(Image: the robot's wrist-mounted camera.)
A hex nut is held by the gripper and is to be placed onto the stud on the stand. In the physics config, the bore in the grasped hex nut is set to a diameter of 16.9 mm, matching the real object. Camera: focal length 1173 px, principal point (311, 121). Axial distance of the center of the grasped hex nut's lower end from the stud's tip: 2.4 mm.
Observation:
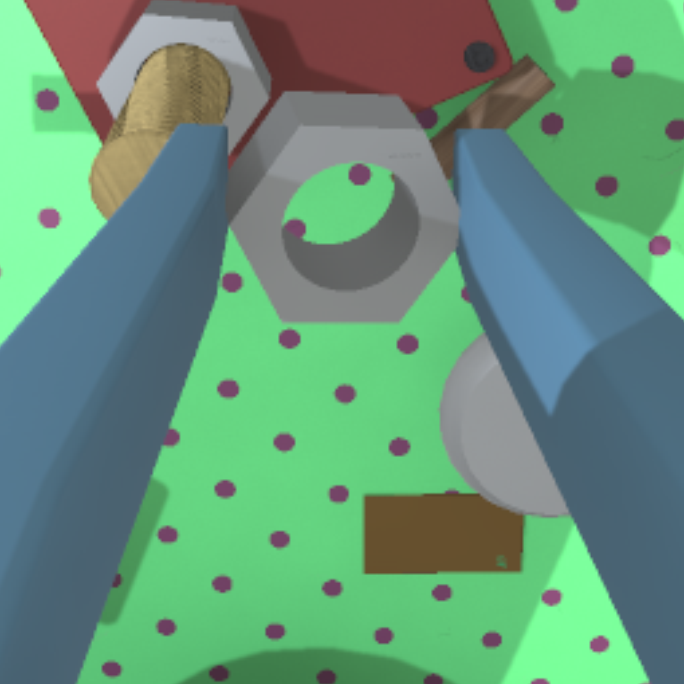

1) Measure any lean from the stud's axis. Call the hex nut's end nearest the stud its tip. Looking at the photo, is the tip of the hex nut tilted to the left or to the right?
To the left.
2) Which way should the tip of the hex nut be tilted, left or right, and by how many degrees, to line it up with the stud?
Right, 9.1 degrees
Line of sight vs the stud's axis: 22.1 deg
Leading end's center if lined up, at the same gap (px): (144, 193)
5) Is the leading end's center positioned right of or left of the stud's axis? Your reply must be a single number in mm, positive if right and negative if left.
24.0
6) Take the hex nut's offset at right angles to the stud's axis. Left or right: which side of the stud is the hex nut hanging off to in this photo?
right
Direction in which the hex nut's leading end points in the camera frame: [-0.16, -0.33, 0.93]
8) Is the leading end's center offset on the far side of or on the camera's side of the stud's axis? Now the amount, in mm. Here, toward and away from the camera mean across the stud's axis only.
5.2 mm to the camera's side
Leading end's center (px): (331, 185)
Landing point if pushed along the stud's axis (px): (331, 179)
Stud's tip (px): (147, 186)
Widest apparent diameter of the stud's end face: 109 px
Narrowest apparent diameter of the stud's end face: 100 px
